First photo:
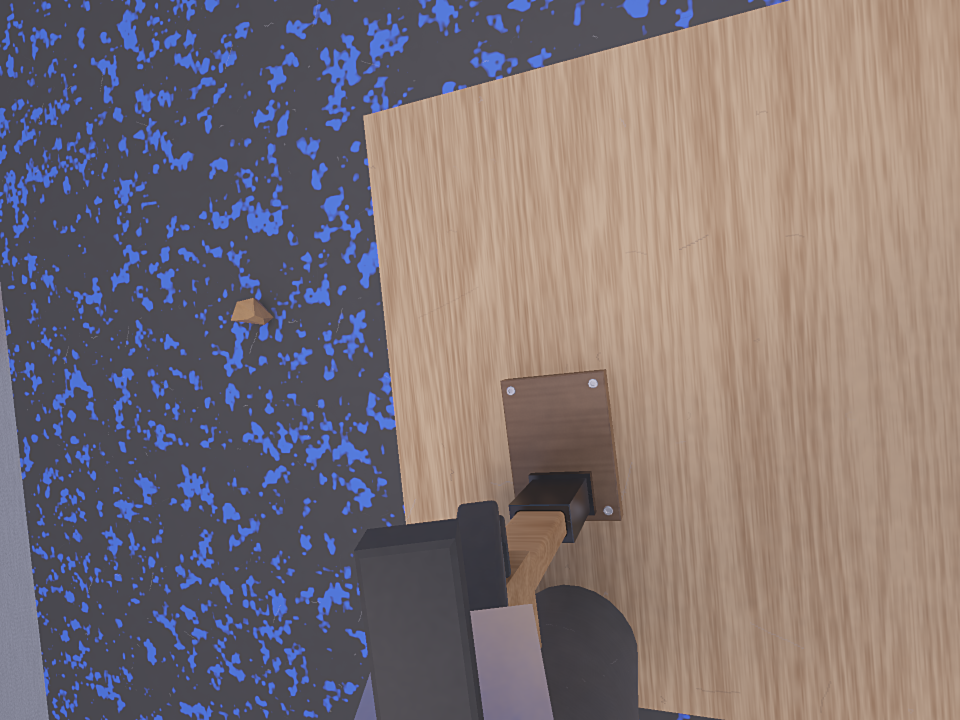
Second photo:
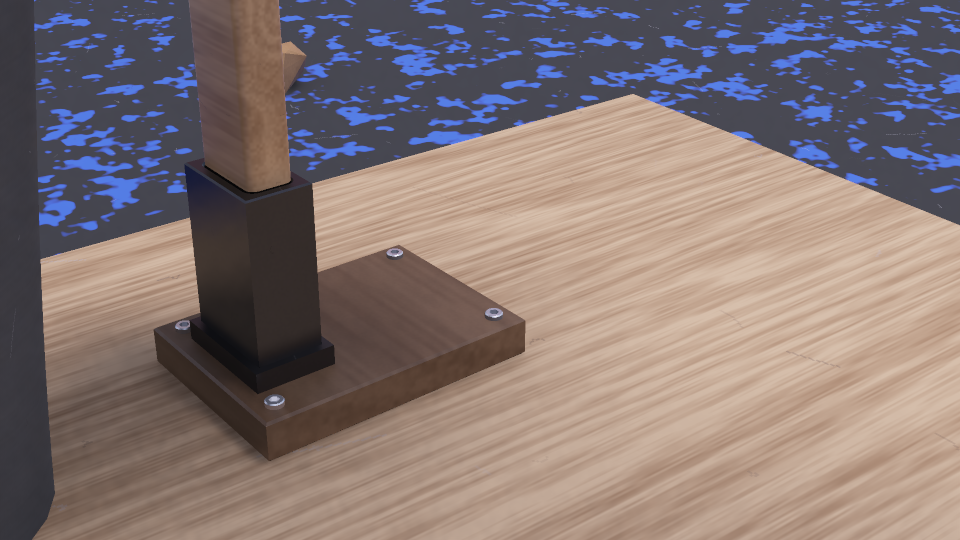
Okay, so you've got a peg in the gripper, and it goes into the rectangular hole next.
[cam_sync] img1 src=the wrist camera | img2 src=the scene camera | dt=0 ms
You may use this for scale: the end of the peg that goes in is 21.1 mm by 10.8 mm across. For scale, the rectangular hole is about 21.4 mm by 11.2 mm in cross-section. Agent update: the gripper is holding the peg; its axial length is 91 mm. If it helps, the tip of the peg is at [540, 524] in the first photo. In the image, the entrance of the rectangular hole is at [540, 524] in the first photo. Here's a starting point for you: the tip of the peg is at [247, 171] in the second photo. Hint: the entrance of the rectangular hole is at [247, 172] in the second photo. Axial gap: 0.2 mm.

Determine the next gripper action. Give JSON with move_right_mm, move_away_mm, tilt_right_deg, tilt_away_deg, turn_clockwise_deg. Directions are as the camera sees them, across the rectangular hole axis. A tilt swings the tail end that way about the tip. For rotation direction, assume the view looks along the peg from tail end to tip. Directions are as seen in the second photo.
{"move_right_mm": -0.1, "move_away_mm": 0.1, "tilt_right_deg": 0, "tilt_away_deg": 0, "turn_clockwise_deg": 0}

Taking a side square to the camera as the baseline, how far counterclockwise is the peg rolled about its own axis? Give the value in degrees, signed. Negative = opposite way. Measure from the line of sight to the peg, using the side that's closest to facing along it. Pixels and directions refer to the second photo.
+28

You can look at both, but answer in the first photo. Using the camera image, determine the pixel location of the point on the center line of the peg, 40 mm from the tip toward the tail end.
[512, 564]

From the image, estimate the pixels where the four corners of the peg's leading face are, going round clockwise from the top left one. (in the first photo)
[515, 511], [563, 511], [567, 537], [518, 536]

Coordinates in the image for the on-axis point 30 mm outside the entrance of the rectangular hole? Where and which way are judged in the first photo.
[520, 552]

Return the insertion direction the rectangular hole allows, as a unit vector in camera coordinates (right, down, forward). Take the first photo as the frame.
[0.35, -0.07, 0.93]

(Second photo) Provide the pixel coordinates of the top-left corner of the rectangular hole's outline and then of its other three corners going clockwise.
[200, 163], [244, 151], [295, 181], [249, 194]

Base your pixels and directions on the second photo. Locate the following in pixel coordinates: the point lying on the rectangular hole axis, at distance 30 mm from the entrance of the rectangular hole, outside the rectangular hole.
[235, 37]

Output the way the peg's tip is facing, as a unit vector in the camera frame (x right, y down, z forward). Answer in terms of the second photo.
[-0.01, 0.88, 0.47]

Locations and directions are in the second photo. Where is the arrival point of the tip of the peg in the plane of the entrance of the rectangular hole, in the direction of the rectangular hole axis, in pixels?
[247, 172]

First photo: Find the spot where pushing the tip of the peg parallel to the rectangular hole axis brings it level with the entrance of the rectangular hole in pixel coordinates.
[540, 524]

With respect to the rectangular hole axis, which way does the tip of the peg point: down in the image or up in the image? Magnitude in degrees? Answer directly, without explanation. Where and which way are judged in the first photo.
0°
